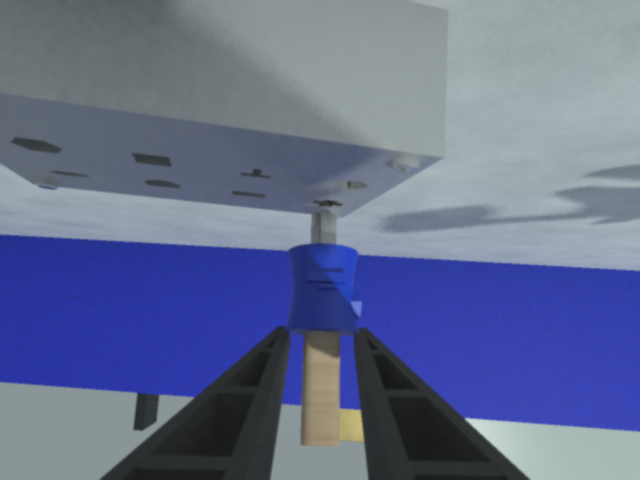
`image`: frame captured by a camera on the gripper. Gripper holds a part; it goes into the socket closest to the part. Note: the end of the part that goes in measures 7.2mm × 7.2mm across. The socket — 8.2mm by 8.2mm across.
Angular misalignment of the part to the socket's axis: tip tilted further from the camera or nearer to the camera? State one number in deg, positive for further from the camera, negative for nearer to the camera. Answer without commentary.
10

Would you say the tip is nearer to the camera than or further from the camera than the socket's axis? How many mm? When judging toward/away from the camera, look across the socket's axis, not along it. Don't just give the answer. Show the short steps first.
Tip at (323,214), socket at (327,203)
Gap along the axis ≈ 2.4 mm
Pushed straight in, it lands at (324,206)
Its miss has a component of 3.1 px further from the camera
Scale that way ≈ 0.72 px/mm
Offset = 3.1 / 0.72 = 4.3 mm
=> Further, 4.3 mm

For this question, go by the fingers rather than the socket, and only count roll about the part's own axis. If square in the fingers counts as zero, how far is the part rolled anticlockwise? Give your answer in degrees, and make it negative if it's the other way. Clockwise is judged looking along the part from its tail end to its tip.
-8

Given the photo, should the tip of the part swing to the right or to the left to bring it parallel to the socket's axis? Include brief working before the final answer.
Tip at (323,214)
50 mm back along its center line: (320,390)
If it were straight, that would be at (313,387)
The difference has a component of 7.7 px to the right
At about 3.64 px/mm, that's 7.7 / 3.64 = 2.1 mm
Its tail end leans asin(2.1 / 50) = 2° that way, so its tip points to the left
=> Right

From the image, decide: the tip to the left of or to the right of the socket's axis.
Left

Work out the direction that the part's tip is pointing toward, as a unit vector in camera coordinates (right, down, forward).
[0.02, -0.95, 0.31]

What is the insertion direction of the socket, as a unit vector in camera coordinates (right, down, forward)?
[0.06, -0.99, 0.14]

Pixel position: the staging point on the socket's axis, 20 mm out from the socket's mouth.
(323,272)
